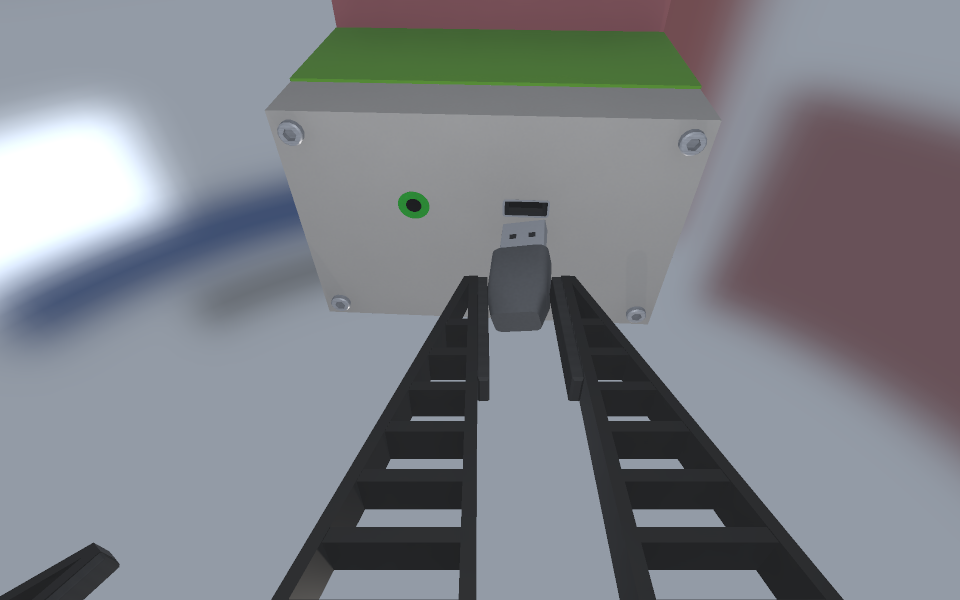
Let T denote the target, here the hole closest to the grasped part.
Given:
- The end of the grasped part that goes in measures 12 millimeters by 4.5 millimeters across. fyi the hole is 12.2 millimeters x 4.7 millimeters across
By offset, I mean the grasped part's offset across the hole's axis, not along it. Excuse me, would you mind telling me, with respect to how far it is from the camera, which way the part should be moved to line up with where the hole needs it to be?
Nearer the camera
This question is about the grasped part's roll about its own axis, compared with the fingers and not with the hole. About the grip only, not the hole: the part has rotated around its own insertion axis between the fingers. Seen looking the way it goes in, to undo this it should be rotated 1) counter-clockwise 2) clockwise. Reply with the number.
2
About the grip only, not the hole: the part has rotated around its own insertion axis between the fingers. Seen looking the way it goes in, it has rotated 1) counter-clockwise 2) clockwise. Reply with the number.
1
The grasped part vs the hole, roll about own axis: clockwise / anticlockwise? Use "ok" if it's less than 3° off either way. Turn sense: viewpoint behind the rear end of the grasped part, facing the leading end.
Anticlockwise
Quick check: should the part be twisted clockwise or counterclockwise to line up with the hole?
clockwise
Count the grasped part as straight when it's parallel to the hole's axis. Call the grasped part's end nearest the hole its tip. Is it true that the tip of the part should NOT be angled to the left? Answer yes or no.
no
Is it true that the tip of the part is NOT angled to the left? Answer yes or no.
yes
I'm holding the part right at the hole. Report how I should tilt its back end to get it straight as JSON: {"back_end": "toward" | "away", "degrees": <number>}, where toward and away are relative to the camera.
{"back_end": "toward", "degrees": 7}
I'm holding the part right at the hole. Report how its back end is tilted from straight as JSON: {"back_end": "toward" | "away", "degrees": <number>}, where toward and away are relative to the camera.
{"back_end": "away", "degrees": 7}
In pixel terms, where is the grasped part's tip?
(525,227)
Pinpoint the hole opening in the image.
(525,208)
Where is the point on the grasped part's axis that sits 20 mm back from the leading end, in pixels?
(520,280)
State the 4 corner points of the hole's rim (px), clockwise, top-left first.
(504,201), (548,202), (546,216), (504,215)
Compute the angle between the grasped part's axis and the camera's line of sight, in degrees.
43
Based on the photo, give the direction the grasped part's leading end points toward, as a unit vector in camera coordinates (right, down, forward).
[0.12, -0.78, 0.61]
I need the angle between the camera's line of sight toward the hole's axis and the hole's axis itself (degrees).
34
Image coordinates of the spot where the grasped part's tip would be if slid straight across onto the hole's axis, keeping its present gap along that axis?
(526,219)
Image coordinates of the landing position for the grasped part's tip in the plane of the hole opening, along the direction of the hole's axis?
(525,216)
